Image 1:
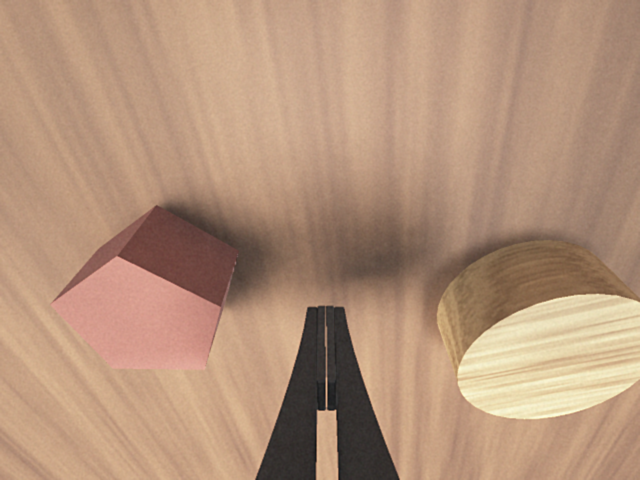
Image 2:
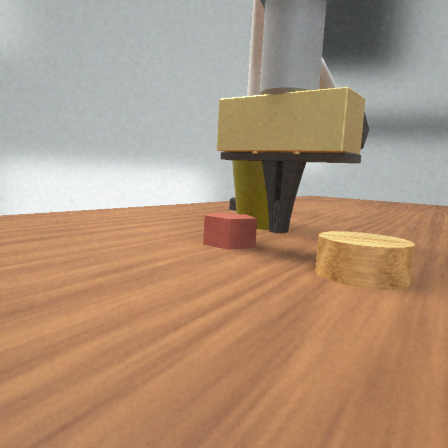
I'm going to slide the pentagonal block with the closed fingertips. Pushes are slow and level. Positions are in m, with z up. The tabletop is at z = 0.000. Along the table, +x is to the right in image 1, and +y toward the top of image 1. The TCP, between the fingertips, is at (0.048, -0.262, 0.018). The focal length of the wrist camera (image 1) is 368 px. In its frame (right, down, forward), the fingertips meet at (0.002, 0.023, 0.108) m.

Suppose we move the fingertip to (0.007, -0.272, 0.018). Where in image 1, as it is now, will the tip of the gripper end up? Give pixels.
(195, 342)

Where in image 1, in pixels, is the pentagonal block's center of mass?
(159, 293)

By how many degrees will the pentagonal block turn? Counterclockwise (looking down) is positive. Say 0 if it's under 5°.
-24

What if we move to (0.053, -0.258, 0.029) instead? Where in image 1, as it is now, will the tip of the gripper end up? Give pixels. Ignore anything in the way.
(346, 341)

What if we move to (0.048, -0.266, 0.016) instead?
(325, 324)
